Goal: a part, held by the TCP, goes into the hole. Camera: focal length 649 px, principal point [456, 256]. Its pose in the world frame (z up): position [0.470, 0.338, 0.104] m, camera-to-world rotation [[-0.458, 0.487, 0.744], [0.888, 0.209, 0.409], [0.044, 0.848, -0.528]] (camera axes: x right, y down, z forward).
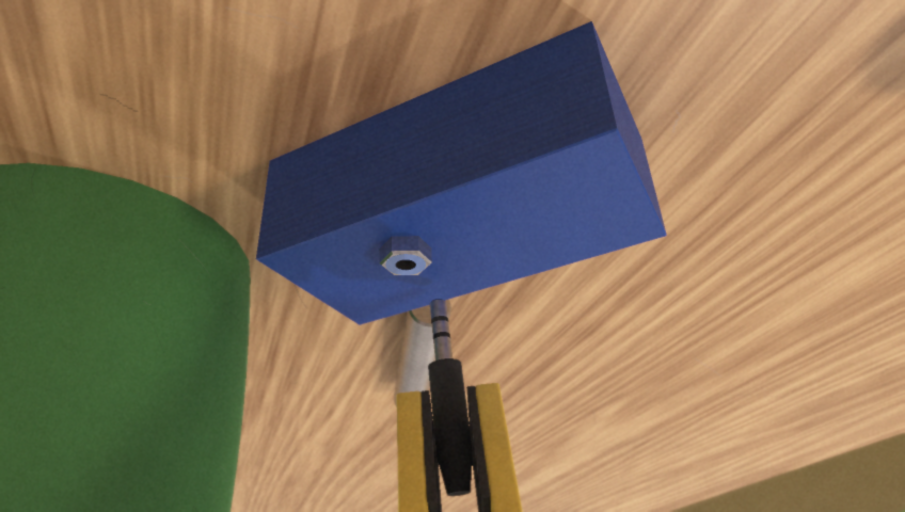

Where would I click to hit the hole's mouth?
[405, 264]
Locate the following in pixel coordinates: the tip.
[437, 301]
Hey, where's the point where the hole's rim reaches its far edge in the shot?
[406, 270]
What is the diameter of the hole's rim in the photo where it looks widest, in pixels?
21 px
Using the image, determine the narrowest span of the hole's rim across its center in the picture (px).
11 px
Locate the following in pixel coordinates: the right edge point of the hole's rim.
[416, 264]
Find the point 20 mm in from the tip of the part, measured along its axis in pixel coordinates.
[447, 394]
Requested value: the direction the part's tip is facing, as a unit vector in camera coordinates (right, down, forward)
[-0.11, -0.86, 0.50]
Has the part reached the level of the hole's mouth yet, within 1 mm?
Yes
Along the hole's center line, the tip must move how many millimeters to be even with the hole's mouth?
0.2 mm
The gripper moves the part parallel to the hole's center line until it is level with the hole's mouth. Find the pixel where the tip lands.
[437, 300]
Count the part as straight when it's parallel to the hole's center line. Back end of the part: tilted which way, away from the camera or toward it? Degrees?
Away from the camera, 1.5°
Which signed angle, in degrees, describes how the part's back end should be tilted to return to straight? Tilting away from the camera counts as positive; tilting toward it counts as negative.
-1.5°
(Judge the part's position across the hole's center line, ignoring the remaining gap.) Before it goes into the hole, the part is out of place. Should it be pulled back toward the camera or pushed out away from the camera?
Pulled back
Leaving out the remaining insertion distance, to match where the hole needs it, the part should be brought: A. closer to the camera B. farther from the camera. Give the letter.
A
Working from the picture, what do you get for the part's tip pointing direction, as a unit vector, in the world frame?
[0.01, -0.07, -1.00]
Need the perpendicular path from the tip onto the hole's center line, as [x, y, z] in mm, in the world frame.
[-10.3, -11.7, 0.0]
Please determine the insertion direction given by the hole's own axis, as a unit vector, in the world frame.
[0.00, 0.00, -1.00]
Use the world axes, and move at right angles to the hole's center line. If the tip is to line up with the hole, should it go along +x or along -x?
-x
